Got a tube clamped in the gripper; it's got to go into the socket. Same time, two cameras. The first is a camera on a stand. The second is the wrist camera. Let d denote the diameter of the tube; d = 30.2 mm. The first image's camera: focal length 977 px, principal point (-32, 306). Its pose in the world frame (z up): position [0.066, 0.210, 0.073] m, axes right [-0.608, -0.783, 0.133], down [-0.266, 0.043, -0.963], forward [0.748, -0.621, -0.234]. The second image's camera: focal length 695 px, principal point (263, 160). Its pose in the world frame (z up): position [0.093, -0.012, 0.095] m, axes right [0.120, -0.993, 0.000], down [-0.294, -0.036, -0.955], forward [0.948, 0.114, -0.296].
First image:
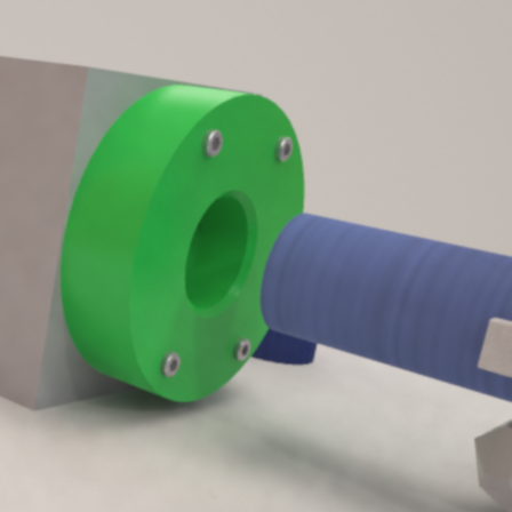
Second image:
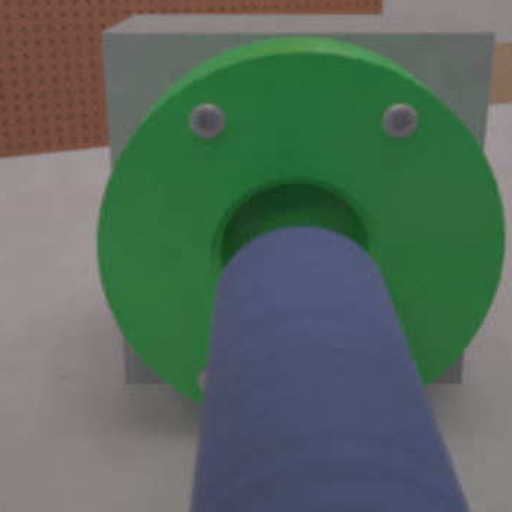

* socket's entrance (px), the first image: (222, 254)
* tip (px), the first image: (291, 272)
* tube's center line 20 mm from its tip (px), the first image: (370, 292)
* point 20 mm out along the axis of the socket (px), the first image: (292, 272)
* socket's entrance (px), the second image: (295, 257)
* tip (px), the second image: (300, 306)
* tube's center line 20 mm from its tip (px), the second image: (308, 373)
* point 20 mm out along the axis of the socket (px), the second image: (300, 306)
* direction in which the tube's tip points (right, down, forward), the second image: [-0.01, -0.30, 0.95]
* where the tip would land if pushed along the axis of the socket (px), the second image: (295, 257)
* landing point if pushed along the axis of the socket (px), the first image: (222, 254)

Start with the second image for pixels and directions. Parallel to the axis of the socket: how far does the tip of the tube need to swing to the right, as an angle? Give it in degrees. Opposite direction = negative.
1

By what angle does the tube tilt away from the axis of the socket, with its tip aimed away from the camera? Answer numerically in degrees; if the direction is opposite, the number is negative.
0

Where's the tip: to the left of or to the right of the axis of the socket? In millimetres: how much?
0.0 mm
